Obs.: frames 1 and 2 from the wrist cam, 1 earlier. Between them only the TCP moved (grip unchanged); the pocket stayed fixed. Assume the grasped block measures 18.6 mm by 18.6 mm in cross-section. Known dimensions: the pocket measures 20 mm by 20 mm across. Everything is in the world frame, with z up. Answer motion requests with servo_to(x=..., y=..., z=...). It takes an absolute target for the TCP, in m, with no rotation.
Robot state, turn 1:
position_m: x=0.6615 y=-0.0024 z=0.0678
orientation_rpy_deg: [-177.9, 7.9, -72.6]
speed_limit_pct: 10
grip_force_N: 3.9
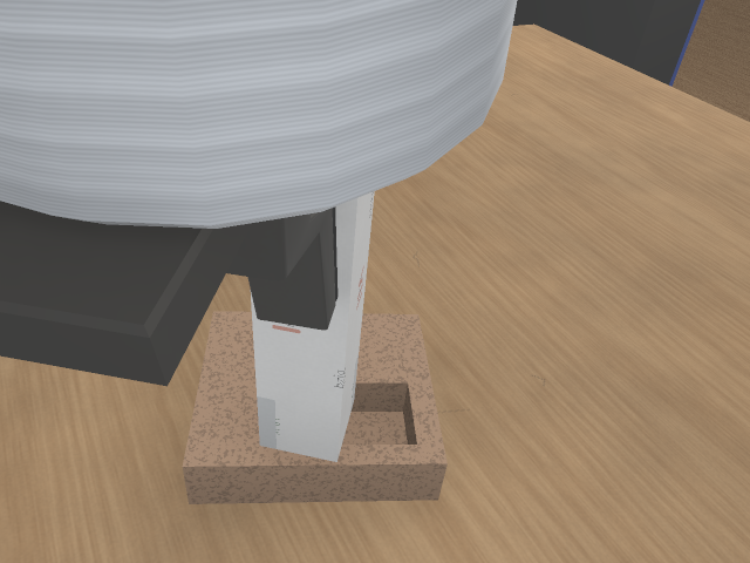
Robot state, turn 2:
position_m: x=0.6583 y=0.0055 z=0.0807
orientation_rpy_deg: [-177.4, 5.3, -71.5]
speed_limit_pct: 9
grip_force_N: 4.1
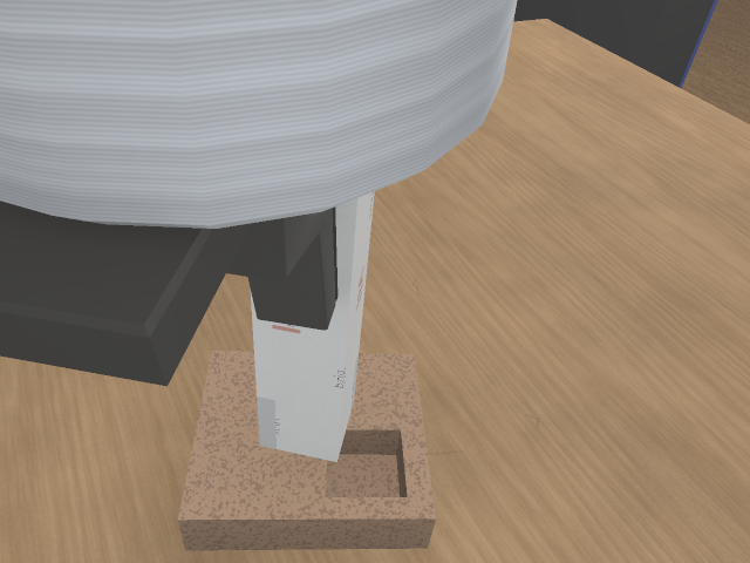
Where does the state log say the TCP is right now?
x=0.6583 y=0.0055 z=0.0807

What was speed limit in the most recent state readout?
9%

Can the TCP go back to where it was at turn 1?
servo_to(x=0.6615, y=-0.0024, z=0.0678)

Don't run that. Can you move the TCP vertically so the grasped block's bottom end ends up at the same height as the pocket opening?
servo_to(x=0.6583, y=0.0055, z=0.0672)
